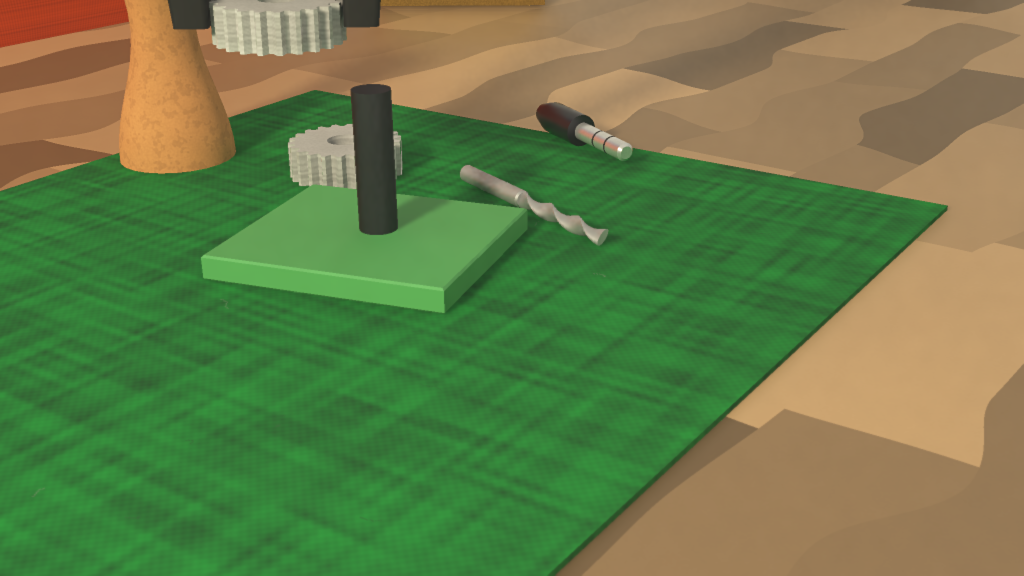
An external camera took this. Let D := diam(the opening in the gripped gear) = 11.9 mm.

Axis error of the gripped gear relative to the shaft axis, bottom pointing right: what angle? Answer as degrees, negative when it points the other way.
-1
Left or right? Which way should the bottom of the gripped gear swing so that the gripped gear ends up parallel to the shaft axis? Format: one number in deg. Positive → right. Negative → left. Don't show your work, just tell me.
1
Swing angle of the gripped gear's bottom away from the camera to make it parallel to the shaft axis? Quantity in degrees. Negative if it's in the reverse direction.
-1
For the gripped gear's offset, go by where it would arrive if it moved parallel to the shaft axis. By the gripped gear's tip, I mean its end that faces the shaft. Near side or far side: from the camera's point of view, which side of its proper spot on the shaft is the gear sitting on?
Far side
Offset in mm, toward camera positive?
-24.6 mm
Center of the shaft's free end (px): (370,89)
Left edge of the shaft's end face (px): (350,90)
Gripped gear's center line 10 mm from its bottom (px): (277,4)
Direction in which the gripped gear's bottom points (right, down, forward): [-0.01, 0.91, 0.41]
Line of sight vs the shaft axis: 75°
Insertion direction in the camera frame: [0.01, 0.92, 0.40]
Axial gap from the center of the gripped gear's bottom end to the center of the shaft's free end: 9.2 mm
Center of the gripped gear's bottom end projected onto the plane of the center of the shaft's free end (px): (282,71)
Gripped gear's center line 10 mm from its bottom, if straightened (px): (277,4)
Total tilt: 1°
